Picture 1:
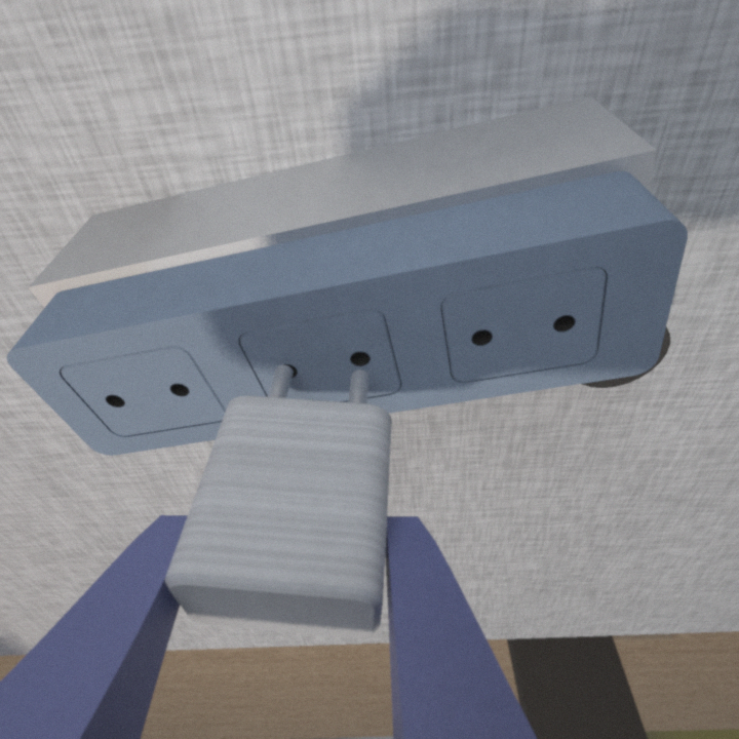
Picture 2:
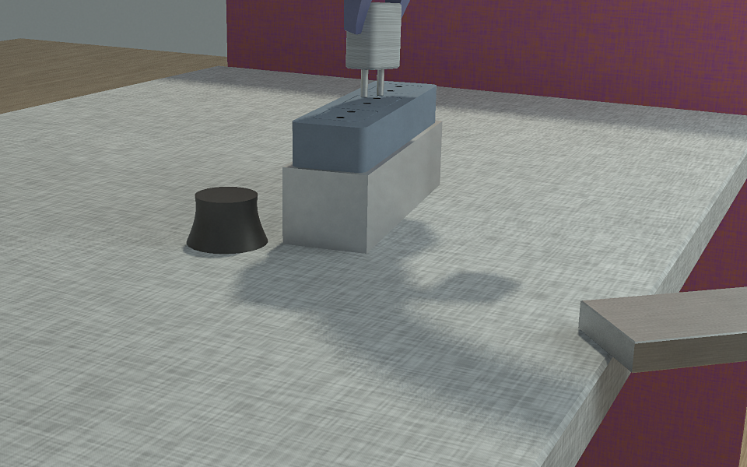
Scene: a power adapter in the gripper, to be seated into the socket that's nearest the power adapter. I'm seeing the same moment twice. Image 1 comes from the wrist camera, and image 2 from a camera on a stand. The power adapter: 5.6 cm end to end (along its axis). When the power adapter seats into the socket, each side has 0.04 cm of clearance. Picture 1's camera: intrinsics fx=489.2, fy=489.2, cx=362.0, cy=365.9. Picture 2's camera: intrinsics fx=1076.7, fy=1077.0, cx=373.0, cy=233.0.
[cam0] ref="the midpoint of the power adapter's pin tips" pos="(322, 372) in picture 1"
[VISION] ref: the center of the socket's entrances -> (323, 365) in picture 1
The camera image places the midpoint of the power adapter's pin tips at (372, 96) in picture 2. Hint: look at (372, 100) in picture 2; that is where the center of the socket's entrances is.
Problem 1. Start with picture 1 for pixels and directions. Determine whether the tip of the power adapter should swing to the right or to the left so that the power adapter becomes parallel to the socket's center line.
left

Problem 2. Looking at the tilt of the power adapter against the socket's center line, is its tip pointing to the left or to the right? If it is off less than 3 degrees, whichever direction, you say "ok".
right

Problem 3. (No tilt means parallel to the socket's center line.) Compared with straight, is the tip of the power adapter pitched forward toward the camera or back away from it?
The tip is pitched forward toward the camera.

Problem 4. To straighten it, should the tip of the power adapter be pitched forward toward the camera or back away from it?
The tip should be pitched back away from the camera.

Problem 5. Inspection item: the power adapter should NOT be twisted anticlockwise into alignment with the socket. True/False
False

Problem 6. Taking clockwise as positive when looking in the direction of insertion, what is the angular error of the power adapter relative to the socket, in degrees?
13.7°

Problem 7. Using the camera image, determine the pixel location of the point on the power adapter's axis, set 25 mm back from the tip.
(306, 456)

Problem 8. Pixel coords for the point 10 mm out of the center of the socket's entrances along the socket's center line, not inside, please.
(321, 393)

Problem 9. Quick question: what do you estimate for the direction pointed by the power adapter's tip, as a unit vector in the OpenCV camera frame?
[0.08, -0.71, 0.70]

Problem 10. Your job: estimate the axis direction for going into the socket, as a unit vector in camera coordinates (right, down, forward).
[0.00, -0.68, 0.73]

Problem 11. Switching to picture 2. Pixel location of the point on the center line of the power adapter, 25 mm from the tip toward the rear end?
(373, 55)

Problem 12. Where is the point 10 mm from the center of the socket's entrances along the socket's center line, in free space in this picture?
(372, 84)

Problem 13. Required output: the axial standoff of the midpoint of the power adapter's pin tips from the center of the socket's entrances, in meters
0.0026 m

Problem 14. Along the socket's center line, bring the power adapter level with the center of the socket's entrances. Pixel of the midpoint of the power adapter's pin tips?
(372, 100)

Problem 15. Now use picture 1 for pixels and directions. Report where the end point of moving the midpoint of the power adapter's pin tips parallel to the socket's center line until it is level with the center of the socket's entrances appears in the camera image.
(323, 365)
